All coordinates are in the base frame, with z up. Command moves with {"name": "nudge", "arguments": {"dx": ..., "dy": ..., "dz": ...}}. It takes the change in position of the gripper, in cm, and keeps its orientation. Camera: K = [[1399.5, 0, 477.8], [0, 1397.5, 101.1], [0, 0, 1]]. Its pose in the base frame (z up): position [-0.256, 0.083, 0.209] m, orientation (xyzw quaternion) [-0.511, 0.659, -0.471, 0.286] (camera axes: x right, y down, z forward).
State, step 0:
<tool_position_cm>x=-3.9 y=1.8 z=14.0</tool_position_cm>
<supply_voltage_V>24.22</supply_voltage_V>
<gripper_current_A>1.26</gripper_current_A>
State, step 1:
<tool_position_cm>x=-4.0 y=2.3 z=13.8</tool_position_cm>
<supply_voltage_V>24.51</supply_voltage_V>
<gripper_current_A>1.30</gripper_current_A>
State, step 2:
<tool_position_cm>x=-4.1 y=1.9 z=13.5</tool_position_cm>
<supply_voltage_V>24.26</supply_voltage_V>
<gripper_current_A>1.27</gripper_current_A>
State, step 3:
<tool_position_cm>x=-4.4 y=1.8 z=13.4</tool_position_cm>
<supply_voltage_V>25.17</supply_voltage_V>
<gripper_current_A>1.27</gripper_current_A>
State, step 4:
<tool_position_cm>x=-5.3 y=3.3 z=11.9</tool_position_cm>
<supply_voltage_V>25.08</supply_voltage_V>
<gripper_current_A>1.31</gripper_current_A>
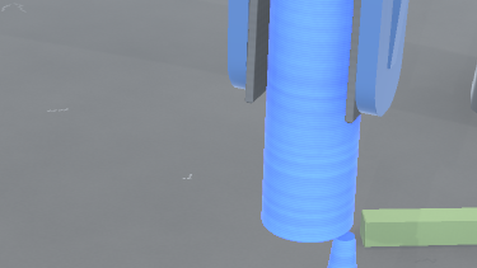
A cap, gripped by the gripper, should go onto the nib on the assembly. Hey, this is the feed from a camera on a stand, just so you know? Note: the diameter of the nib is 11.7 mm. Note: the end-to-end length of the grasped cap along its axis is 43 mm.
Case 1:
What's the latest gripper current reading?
1.31 A

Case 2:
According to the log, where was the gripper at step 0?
x=-3.9 y=1.8 z=14.0

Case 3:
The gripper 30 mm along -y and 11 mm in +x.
{"name": "nudge", "arguments": {"dx": 1.1, "dy": -3.0, "dz": 0.0}}

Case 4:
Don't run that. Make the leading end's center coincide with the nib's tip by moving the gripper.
{"name": "nudge", "arguments": {"dx": -0.2, "dy": -0.6, "dz": -0.2}}
